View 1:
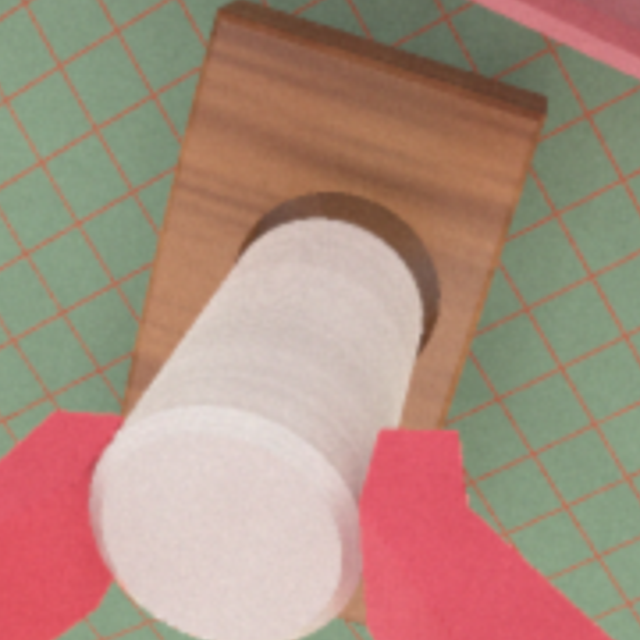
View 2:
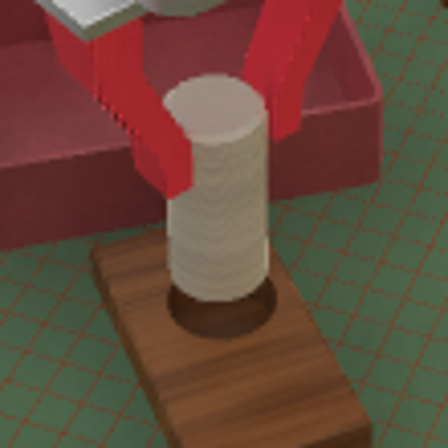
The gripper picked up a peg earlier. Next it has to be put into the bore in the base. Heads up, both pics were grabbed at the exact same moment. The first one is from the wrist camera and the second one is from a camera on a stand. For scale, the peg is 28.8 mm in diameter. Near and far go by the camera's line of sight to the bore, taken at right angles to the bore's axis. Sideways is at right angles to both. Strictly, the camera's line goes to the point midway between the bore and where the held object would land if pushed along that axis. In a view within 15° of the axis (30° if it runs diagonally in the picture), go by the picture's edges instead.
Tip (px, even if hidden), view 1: (326, 308)
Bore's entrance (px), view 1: (335, 293)
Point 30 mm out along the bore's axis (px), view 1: (298, 372)
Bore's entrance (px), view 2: (222, 299)
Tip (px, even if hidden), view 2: (219, 271)
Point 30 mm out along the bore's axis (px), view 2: (219, 226)
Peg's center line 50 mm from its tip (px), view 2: (214, 144)
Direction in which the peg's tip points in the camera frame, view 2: [-0.01, 0.77, 0.63]
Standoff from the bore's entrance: 10.2 mm
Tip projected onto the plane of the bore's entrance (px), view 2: (220, 295)
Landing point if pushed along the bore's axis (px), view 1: (337, 284)

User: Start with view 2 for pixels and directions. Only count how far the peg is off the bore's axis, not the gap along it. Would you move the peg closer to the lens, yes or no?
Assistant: Yes

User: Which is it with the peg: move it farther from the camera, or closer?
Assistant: Move it closer to the camera, 1.5 mm.

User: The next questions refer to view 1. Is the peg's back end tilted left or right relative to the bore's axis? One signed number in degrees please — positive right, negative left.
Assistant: 0
